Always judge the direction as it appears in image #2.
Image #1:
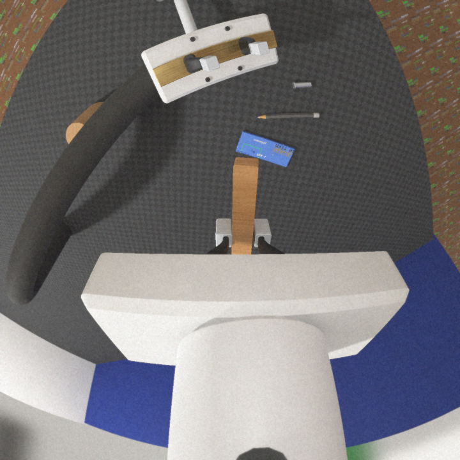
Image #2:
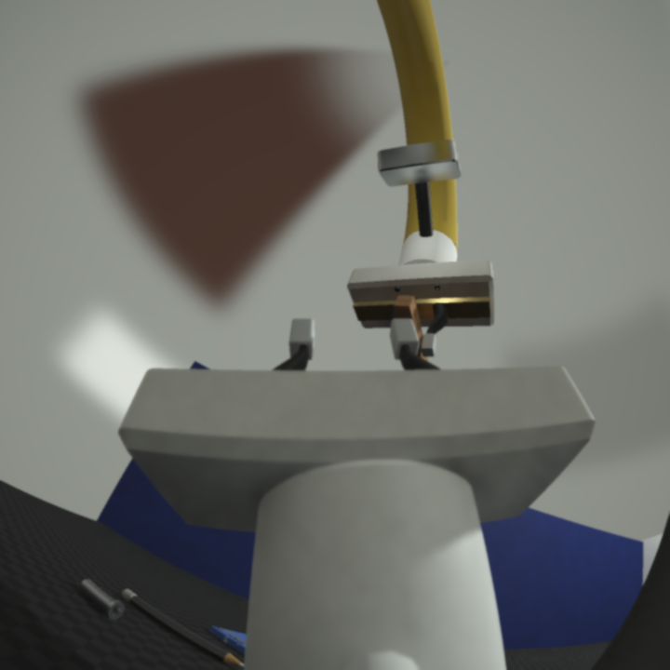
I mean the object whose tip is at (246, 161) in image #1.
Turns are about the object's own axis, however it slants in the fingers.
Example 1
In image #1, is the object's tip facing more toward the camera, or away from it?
toward
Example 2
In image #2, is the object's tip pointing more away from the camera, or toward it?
toward
